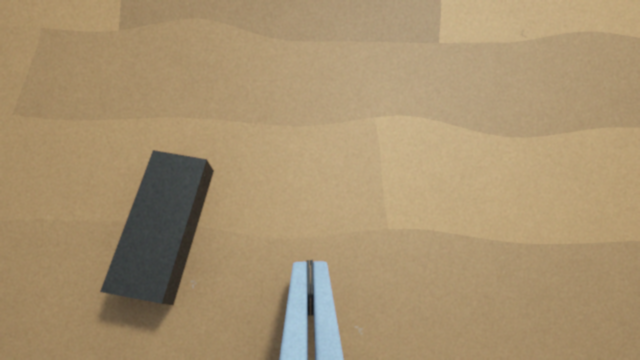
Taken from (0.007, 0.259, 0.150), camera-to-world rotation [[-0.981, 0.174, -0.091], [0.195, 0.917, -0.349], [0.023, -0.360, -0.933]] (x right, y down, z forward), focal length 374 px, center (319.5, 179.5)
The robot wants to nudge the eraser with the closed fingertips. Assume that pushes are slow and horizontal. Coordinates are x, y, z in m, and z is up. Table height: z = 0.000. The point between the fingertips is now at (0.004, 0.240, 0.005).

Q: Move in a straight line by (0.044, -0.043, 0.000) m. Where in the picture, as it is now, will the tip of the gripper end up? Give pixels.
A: (185, 185)

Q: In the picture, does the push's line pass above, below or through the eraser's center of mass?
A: Above it

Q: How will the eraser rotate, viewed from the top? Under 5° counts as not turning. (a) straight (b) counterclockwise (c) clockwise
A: b

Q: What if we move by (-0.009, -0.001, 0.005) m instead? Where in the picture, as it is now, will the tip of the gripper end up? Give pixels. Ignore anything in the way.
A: (334, 260)

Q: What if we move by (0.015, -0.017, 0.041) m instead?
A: (248, 203)
